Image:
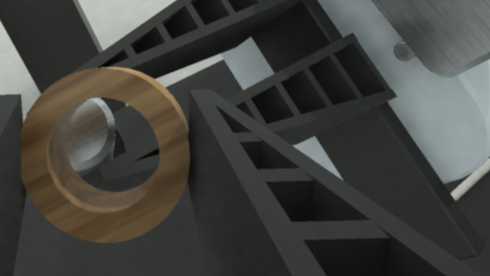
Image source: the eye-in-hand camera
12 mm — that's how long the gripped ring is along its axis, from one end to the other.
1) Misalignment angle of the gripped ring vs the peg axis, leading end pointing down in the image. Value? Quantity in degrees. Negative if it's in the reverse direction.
-14.1
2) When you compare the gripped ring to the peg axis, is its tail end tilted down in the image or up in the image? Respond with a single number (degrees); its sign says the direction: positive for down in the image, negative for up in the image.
+14.1
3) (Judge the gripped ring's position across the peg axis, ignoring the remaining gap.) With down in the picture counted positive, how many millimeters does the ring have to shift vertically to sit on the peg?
-3.6 mm
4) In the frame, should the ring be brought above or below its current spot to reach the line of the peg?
Above
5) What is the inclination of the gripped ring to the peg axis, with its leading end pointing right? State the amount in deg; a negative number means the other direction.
+7.9
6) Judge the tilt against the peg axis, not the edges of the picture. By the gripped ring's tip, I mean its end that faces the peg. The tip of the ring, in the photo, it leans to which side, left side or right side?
right
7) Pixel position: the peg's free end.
x=74, y=128
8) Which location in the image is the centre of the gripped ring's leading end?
x=113, y=142
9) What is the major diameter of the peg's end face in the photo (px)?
68
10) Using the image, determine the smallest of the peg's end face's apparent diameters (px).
66
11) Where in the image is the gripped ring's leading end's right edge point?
x=189, y=143
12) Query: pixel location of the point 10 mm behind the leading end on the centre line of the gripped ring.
x=104, y=152
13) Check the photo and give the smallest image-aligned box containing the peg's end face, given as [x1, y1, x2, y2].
[41, 95, 108, 162]
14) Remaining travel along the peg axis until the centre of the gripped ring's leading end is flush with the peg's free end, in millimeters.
Hard to tell from nearly end-on: probably 3 to 15 mm. A side view would help.
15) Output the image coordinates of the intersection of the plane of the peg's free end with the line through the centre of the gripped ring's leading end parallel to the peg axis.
x=113, y=149
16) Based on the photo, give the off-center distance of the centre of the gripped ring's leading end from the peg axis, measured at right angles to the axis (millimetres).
7.5
